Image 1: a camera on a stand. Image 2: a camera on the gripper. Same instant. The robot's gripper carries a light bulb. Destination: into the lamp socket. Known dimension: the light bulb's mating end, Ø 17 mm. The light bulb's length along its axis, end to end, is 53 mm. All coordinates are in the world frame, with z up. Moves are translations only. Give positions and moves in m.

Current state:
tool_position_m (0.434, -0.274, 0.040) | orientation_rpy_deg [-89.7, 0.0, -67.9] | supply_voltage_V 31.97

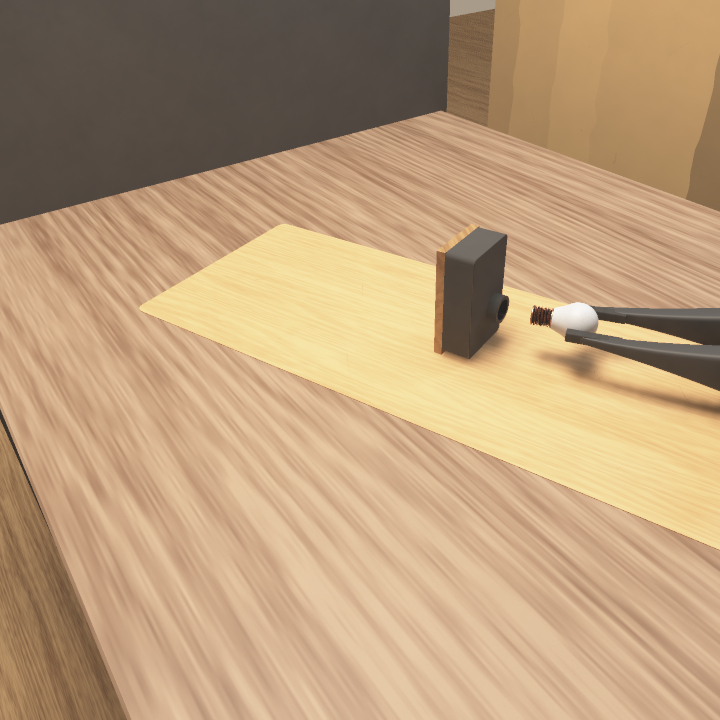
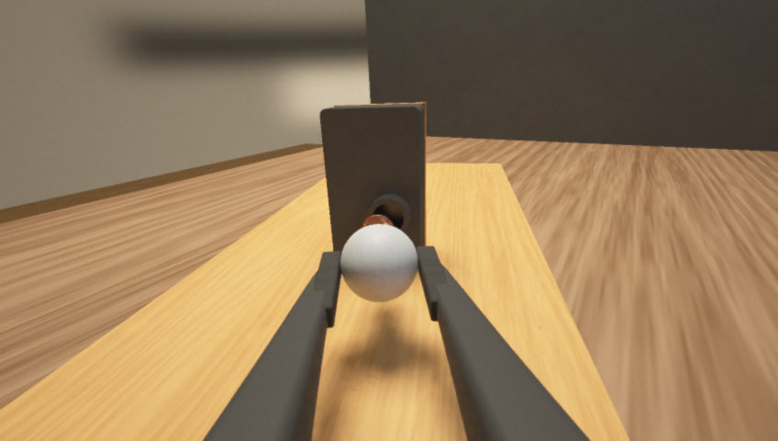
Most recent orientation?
[-89.7, 0.0, -67.9]
